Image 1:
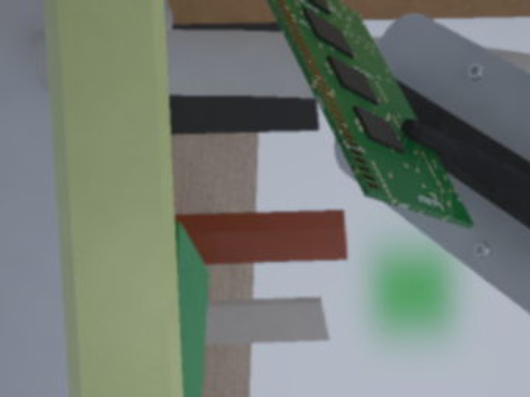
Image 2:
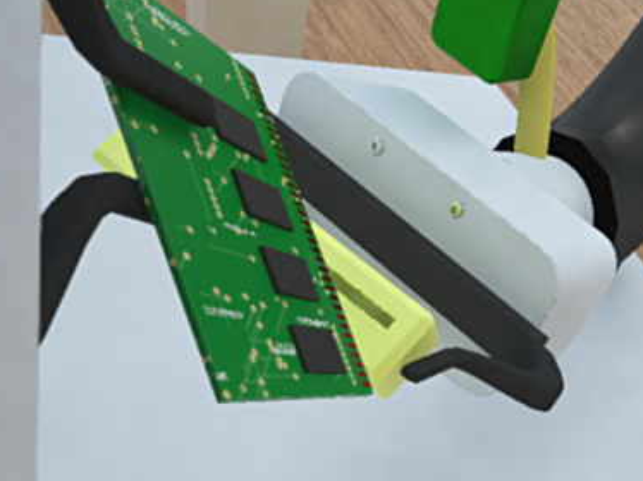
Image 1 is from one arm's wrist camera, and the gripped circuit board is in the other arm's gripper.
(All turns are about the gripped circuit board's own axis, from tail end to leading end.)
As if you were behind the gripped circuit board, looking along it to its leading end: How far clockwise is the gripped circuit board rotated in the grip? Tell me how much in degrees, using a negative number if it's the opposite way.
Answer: -23
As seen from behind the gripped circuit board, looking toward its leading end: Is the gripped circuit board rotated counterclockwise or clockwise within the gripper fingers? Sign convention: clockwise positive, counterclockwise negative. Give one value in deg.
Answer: -23
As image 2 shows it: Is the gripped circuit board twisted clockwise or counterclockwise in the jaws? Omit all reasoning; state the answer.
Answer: counterclockwise
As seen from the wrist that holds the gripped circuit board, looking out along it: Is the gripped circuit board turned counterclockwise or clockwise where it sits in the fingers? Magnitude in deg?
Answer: counterclockwise, 23°
